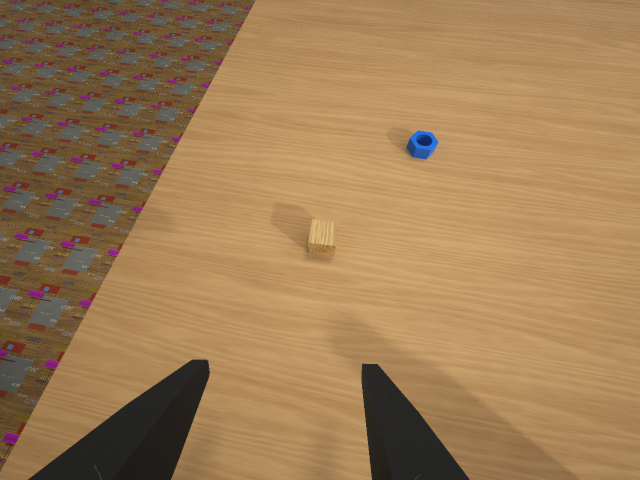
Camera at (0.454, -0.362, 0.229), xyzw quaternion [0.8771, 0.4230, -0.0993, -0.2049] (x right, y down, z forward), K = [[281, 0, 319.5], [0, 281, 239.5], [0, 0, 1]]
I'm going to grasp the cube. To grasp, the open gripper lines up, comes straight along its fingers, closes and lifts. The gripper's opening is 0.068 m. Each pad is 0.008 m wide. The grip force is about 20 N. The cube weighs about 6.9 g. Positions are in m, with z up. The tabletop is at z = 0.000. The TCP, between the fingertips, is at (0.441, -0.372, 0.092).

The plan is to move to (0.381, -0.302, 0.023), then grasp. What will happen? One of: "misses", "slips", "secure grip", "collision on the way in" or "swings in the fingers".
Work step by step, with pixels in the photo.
Open fingertips: (280, 247) and (364, 249)
Their height above the table: 0.023 m
Way in: clear.
Between the pads: nothing. They close 0.002 m short of it.
Answer: misses
